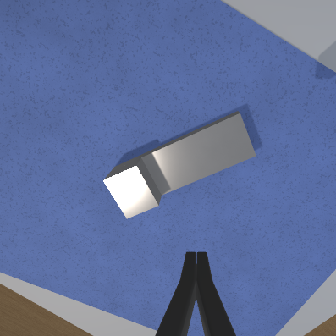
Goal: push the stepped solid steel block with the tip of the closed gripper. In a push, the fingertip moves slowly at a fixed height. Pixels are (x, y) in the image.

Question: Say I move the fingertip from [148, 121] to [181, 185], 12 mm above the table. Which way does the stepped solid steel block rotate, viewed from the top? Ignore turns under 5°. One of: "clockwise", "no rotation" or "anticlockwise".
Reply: clockwise
